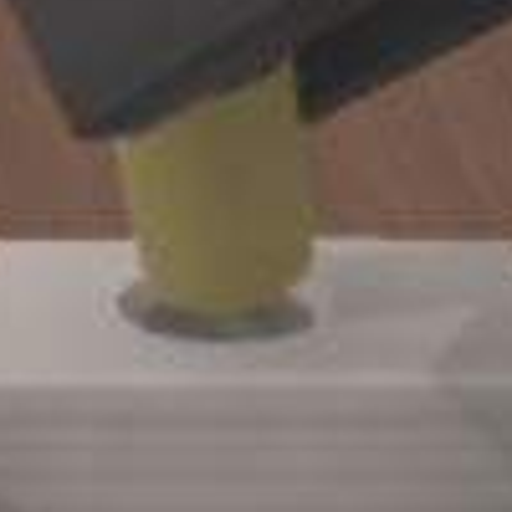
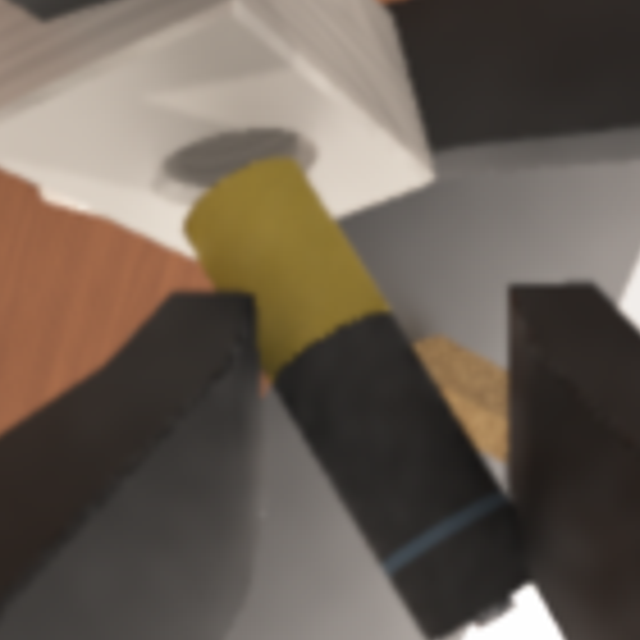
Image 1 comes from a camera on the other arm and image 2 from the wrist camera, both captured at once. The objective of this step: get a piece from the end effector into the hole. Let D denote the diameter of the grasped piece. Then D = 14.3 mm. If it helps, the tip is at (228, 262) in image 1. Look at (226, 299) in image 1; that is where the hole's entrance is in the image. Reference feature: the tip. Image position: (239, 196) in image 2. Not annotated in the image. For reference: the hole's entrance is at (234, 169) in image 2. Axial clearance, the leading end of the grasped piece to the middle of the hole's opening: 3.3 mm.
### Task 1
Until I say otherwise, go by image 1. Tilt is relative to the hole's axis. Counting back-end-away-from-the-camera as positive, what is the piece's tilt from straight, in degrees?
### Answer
-16 degrees
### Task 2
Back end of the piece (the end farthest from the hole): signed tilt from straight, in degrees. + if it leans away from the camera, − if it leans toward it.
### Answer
-16°
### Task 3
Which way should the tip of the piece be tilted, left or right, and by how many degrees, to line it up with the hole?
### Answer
Left, 7 degrees
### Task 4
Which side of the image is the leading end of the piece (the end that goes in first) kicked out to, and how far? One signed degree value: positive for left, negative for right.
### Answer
-7°
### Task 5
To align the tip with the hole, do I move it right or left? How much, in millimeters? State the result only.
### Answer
0 mm
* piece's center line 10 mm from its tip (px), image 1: (211, 161)
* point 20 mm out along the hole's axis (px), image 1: (225, 64)
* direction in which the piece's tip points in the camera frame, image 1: [0.12, 0.74, 0.66]
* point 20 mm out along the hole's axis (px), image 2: (271, 345)
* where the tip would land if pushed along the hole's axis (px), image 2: (234, 168)
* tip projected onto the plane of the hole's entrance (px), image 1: (228, 299)
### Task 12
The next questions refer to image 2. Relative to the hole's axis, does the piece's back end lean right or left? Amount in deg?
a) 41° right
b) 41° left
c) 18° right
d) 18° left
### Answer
c
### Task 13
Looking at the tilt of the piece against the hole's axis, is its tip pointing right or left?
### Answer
left
